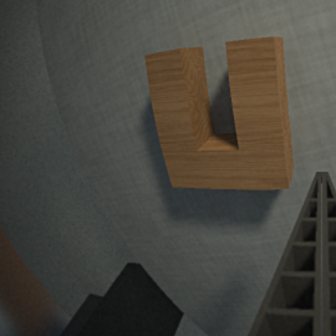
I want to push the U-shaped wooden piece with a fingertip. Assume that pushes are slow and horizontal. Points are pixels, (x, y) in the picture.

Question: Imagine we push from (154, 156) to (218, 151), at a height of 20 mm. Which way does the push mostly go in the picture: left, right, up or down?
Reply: right

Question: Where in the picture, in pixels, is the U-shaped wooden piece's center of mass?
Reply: (222, 121)

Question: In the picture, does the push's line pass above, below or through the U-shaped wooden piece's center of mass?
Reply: Below it

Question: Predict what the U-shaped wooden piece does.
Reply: It slides, and turns counterclockwise by about 15° (seen from above).
